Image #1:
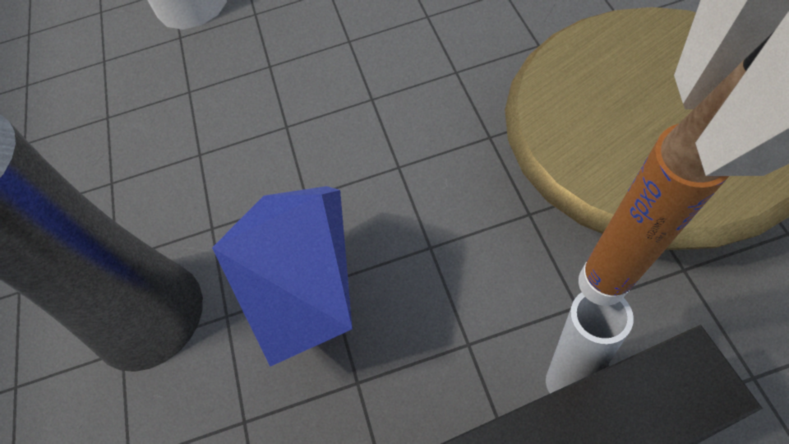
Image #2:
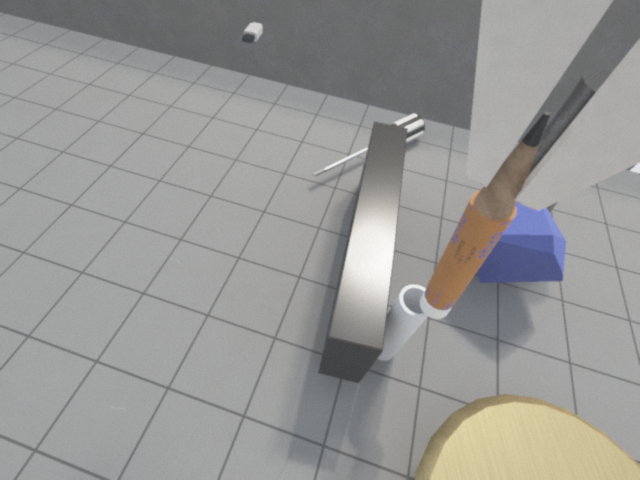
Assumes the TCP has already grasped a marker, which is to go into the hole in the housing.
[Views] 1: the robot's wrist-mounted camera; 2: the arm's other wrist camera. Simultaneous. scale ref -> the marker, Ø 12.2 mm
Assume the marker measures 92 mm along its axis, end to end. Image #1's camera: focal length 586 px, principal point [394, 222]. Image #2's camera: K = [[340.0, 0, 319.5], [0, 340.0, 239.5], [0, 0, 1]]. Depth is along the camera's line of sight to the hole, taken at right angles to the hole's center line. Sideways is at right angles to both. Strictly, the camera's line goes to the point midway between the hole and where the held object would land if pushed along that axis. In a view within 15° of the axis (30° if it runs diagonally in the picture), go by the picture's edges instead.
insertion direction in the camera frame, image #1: [0.12, 0.50, 0.86]
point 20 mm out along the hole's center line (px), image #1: [617, 283]
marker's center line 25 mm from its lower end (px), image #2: [451, 276]
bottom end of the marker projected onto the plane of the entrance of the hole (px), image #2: [430, 310]
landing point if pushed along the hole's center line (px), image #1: [599, 290]
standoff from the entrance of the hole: 4.0 mm

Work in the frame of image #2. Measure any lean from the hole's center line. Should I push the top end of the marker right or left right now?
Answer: Right

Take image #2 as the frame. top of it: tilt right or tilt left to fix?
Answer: right
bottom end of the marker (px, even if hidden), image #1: [601, 284]
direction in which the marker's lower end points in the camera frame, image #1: [0.08, 0.42, 0.90]
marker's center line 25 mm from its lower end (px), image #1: [628, 246]

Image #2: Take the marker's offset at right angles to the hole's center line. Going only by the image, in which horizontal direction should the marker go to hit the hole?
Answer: Leftward

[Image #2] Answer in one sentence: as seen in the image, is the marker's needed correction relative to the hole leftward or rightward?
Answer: Its needed correction is leftward.
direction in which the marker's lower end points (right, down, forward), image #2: [0.02, 0.59, 0.81]
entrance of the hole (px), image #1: [601, 314]
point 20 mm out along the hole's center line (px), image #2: [432, 278]
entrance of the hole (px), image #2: [416, 300]
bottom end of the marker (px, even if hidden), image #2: [433, 306]
